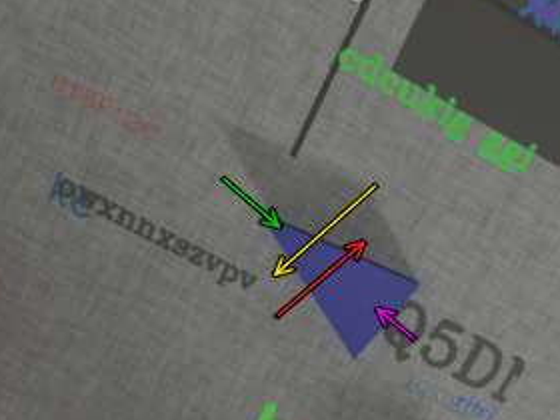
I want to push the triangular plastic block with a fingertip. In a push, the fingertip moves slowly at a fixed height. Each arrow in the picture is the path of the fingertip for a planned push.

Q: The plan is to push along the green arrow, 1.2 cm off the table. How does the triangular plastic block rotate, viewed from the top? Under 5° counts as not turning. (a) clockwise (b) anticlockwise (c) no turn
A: c
